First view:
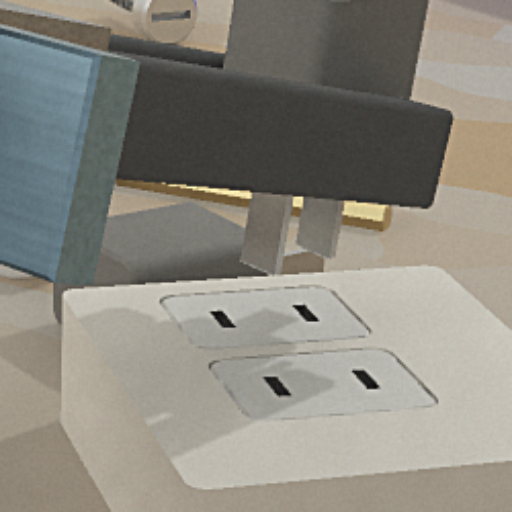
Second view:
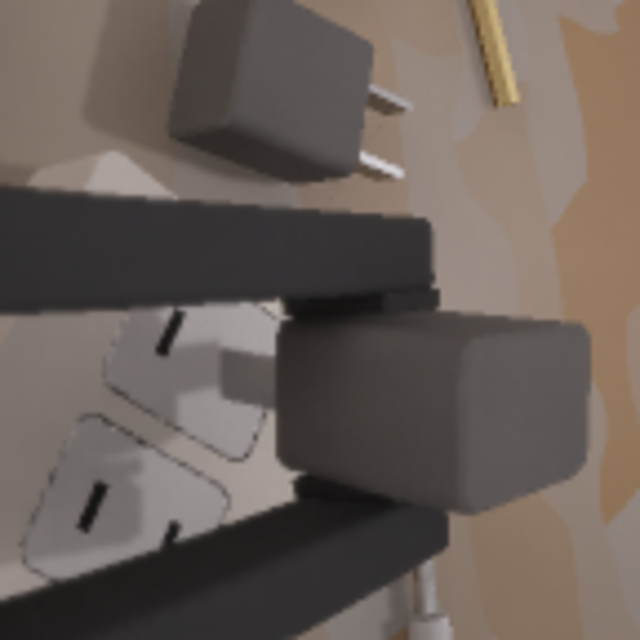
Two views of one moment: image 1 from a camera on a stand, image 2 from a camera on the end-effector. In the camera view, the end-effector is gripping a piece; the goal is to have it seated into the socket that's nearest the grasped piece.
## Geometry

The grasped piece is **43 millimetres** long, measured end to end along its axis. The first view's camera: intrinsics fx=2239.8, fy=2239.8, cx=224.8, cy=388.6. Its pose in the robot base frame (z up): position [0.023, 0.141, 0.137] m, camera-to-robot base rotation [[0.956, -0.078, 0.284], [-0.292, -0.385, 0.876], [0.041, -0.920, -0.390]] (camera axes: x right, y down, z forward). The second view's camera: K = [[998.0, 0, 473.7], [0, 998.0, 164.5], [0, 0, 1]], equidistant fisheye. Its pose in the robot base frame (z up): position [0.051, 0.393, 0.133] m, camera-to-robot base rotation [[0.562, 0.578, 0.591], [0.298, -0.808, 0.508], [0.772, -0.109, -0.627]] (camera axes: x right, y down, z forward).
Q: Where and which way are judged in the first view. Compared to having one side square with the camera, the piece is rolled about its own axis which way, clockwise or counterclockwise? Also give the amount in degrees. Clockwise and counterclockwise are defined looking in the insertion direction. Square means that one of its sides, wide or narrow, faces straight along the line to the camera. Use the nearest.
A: Clockwise, 36°
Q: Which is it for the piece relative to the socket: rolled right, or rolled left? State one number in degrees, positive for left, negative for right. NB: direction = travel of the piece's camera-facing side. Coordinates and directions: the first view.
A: -33
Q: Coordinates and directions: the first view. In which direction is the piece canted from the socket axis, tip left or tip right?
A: Left
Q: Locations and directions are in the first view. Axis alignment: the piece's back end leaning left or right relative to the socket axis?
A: Right
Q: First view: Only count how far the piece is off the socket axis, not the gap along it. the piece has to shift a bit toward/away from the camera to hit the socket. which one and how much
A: toward, 1.3 mm
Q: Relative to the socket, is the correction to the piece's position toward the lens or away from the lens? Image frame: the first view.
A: Toward the lens
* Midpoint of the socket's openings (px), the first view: (264,316)
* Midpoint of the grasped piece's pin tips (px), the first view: (288,260)
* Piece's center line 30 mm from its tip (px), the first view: (322,60)
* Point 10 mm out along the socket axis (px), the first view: (267,251)
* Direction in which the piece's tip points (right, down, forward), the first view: [-0.15, 0.90, 0.41]
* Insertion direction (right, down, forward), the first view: [-0.04, 0.92, 0.39]
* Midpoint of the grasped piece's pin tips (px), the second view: (259,367)
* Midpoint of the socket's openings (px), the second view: (204,355)
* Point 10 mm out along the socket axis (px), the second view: (249,358)
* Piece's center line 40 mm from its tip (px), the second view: (513,411)
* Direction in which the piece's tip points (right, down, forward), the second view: [-0.81, 0.01, 0.59]
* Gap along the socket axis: 8.2 mm
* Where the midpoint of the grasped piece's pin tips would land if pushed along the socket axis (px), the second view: (222,365)
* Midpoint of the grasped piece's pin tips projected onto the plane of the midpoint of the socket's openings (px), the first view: (285,313)
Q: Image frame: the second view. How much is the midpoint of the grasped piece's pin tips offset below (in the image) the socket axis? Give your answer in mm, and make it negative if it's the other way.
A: 1.1
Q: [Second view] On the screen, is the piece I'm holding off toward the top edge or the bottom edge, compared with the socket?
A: bottom
